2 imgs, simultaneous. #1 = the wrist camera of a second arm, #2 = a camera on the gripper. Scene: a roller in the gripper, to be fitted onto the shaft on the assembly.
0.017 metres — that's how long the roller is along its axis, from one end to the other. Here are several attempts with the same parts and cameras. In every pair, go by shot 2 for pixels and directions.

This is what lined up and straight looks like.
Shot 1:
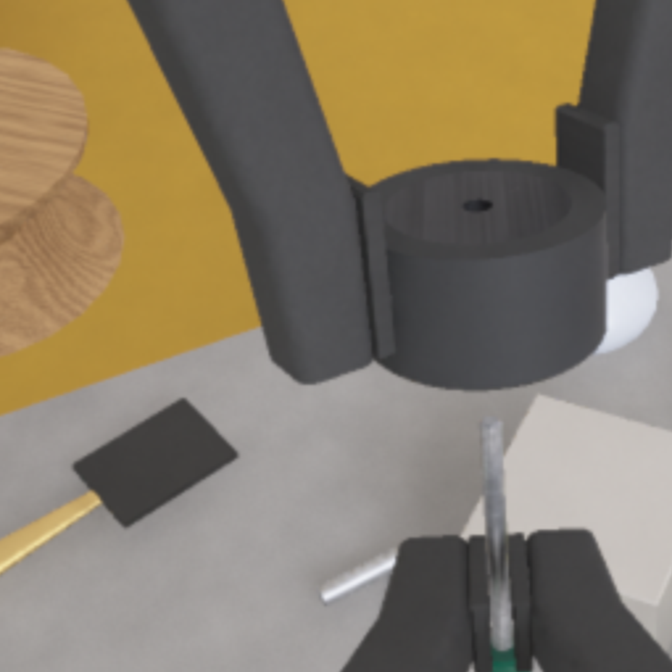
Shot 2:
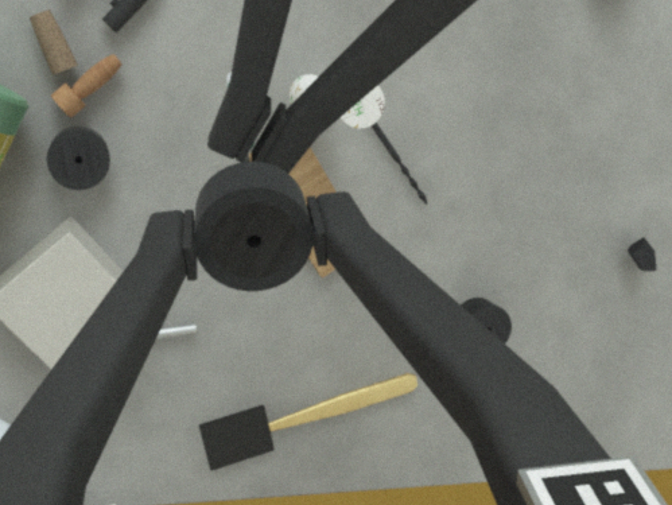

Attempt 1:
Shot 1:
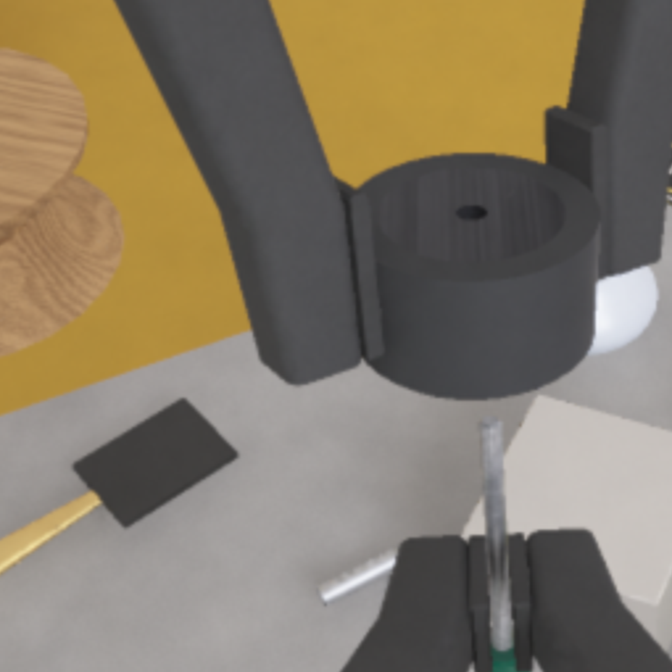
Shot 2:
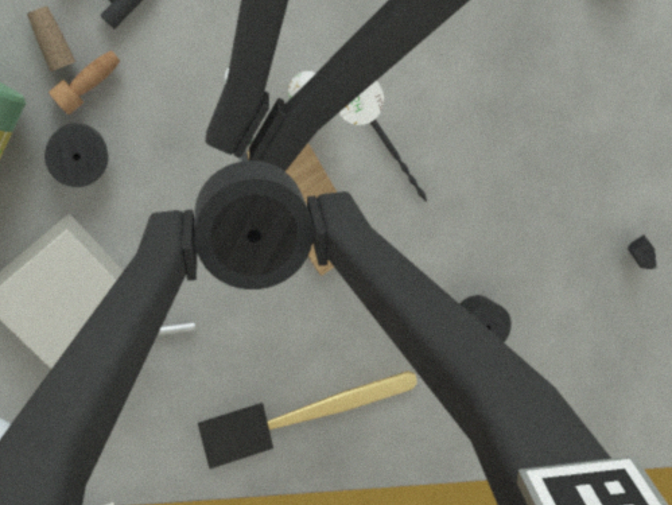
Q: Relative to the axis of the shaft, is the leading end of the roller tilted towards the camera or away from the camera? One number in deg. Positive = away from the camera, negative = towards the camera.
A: 7
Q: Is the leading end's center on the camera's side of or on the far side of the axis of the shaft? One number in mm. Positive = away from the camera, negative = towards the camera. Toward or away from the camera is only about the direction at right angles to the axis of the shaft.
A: 2.2
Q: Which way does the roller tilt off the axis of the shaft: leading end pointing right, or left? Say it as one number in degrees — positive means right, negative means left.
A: -2
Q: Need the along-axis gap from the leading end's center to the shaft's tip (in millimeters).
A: 12.0

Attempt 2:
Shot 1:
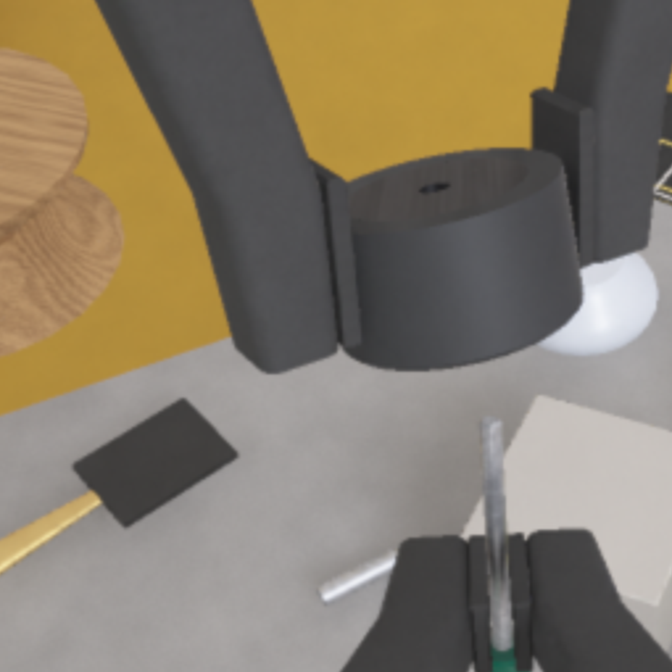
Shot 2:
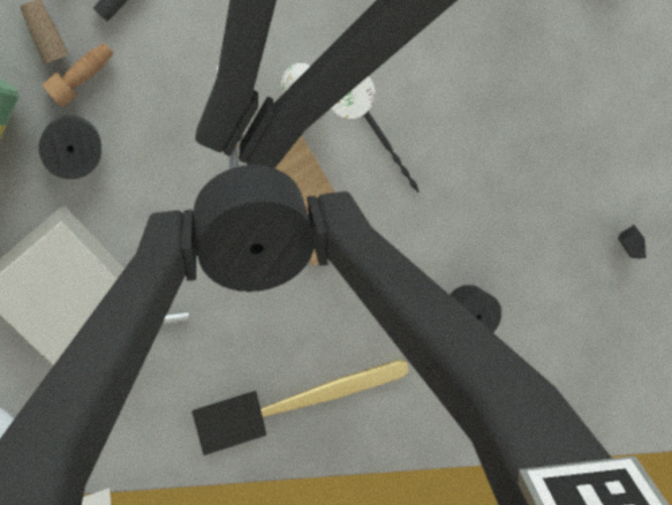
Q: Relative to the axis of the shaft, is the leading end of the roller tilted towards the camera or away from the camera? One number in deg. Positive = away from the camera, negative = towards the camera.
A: -9
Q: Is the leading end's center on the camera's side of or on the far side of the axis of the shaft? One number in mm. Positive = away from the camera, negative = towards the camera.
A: -0.1
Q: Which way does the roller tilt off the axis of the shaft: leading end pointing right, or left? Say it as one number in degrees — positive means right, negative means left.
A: -4
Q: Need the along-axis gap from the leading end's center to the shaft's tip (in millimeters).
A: 15.4

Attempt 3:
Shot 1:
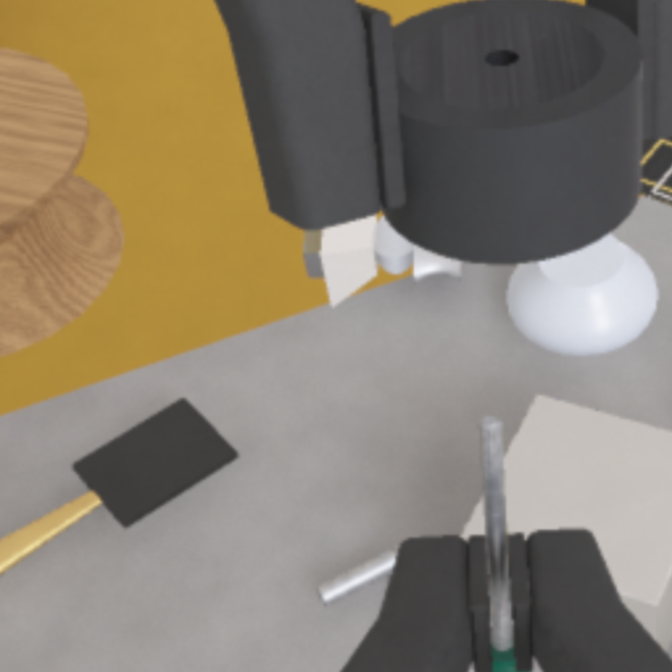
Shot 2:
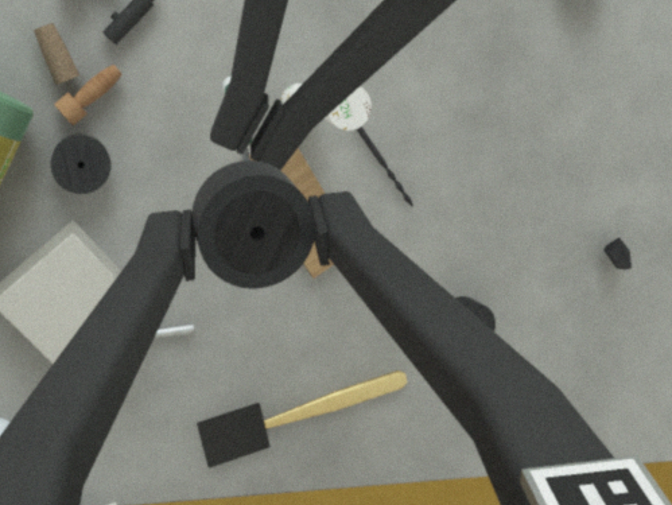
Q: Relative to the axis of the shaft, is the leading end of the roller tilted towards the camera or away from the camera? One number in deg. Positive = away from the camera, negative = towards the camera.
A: 7
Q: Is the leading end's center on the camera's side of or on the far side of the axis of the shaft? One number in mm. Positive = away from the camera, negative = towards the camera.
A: -3.1
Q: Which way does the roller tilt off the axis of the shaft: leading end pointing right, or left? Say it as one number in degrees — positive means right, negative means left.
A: -7
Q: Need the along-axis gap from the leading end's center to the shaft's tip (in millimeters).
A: 31.4

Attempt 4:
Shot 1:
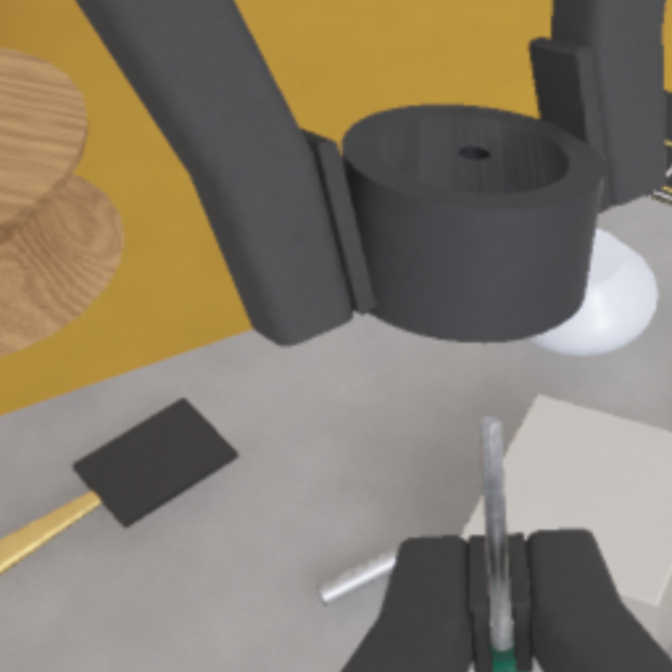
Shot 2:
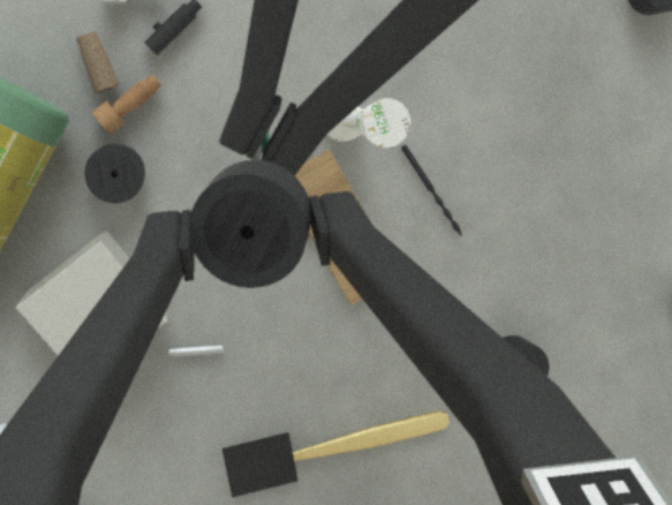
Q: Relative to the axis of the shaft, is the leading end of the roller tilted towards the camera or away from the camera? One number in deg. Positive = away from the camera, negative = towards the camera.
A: 5
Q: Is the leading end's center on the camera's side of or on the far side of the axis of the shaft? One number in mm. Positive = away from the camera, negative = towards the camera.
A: 1.7
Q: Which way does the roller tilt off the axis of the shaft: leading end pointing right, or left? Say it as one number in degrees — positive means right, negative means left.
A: 7
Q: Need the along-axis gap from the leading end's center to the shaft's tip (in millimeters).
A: 19.3

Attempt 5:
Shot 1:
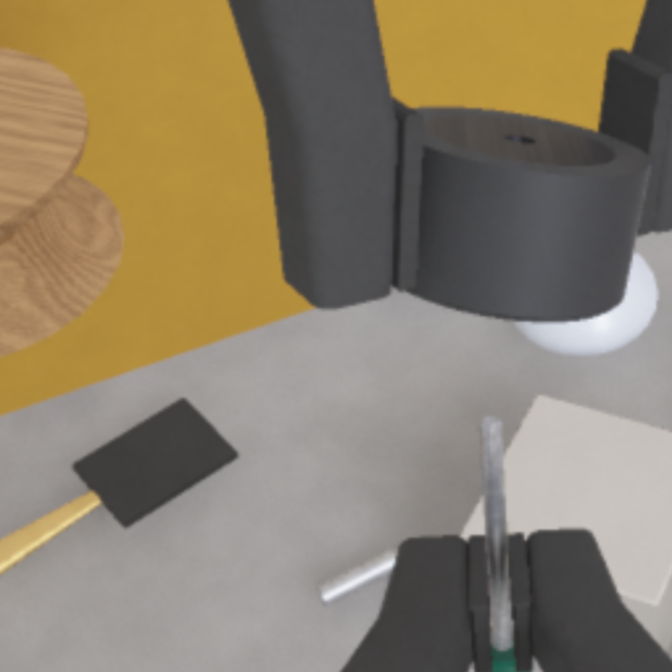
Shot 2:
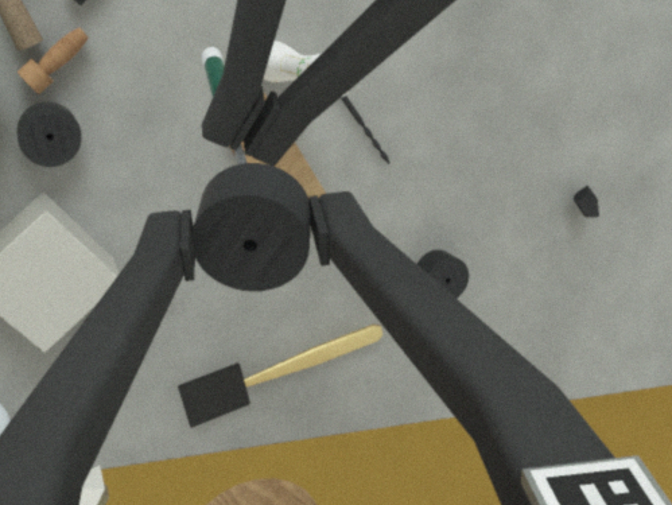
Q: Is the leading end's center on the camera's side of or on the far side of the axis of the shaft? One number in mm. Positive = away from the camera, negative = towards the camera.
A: -3.1
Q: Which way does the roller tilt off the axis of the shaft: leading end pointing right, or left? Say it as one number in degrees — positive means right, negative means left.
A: 14
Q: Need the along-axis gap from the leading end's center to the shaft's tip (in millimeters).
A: 21.1
